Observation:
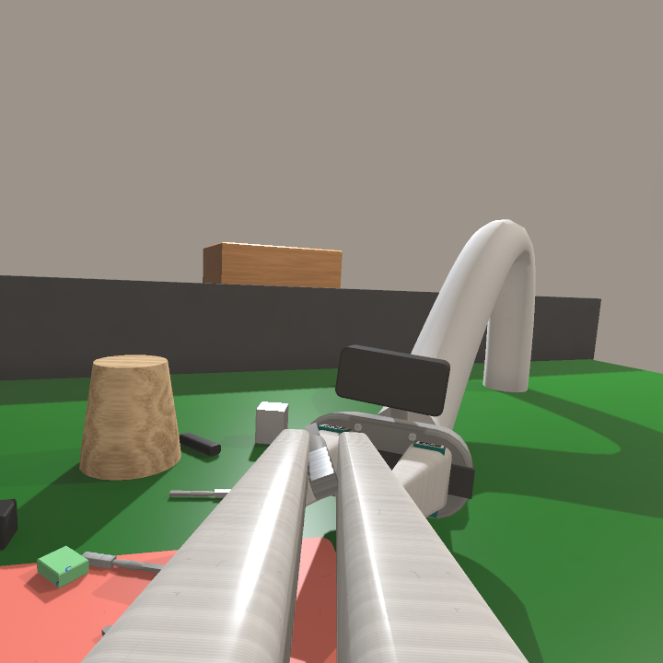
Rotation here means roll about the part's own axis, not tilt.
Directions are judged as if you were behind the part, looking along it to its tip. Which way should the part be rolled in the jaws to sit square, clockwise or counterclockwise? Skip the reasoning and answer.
clockwise
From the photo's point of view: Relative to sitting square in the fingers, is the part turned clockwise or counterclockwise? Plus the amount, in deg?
counterclockwise, 21.1 degrees
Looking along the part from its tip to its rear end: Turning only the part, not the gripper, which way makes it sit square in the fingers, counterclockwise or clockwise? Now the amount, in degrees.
counterclockwise, 21.1 degrees
